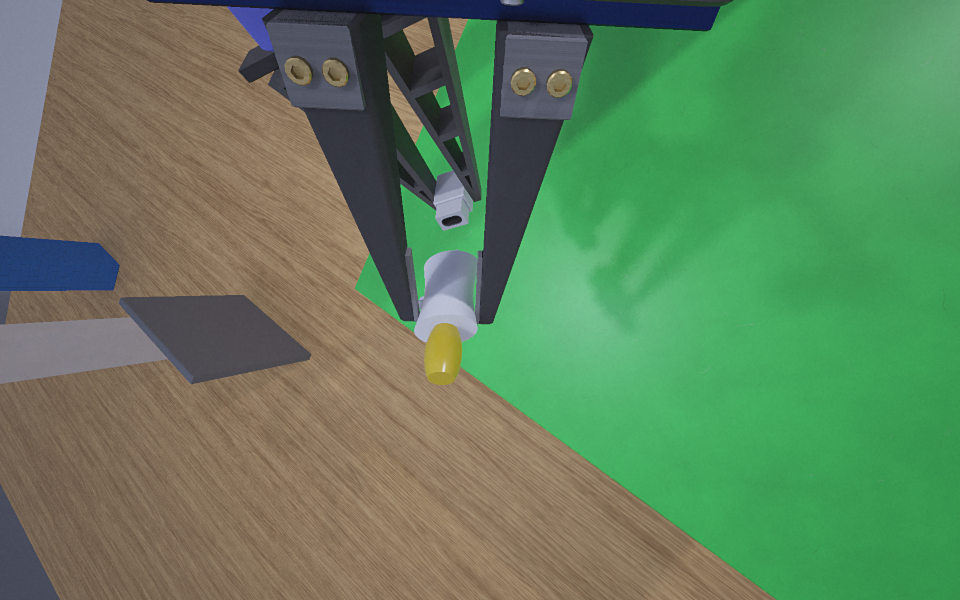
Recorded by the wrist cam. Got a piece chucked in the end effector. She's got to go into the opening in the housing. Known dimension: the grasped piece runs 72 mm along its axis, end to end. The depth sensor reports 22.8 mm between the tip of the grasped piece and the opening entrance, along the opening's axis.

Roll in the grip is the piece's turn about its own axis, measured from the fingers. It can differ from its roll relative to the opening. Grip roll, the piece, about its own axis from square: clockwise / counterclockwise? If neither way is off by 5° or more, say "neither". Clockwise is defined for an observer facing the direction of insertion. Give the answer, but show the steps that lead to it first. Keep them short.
Across its tip, its midline runs from [444, 255] to [460, 251]
Square in the fingers, that would run from [444, 253] to [461, 254]
So it's rolled about 22° counterclockwise
=> Counterclockwise
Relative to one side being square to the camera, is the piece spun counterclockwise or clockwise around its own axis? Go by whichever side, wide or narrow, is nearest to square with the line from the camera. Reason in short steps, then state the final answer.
Across its tip, its midline runs from [444, 255] to [460, 251]
Square to the camera, that would run from [444, 252] to [461, 254]
So it's rolled about 27° counterclockwise
=> Counterclockwise
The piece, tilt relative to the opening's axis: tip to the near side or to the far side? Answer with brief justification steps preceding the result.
If it were straight, the piece would be seen about 48° from end-on
It's seen about 43° from end-on
Its rear end leans 48 - 43 = 5° to the near side, so its tip points to the far side
=> Far side
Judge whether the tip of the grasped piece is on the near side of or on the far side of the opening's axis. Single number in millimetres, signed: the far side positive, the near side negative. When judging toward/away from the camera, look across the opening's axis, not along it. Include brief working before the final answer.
Tip at [452, 253], opening at [451, 221]
Gap along the axis ≈ 22.8 mm
Pushed straight in, it lands at [455, 223]
Its miss has a component of 1.8 px to the far side
Scale that way ≈ 1.36 px/mm
Offset = 1.8 / 1.36 = 1.3 mm
=> 1.3
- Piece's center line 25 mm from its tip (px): [449, 290]
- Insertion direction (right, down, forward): [0.02, -0.81, 0.59]
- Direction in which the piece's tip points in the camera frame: [0.02, -0.76, 0.65]
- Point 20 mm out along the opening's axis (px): [449, 247]
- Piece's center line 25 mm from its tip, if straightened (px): [449, 292]
